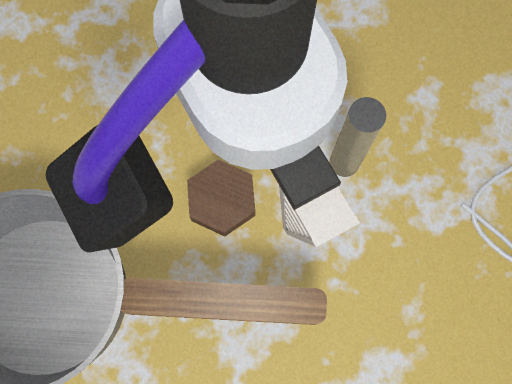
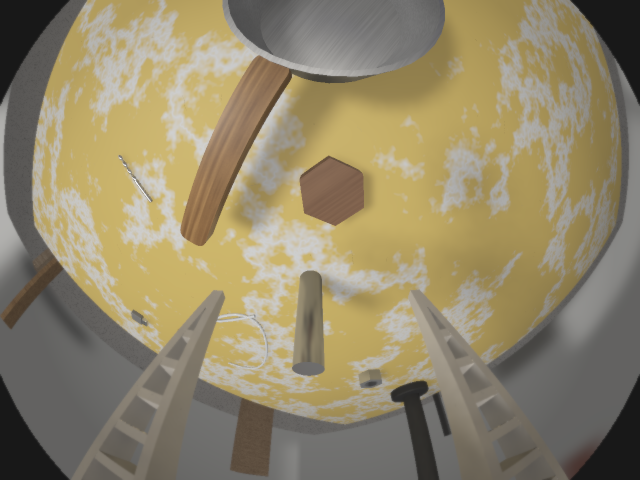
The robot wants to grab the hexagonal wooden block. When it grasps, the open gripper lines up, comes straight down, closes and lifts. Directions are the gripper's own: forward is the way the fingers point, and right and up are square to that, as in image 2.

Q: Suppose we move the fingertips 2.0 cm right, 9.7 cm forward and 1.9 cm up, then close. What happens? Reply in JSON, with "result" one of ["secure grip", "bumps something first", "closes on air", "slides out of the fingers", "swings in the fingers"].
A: {"result": "secure grip"}

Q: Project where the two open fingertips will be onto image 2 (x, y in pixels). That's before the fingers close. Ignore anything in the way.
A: (289, 188) and (392, 190)
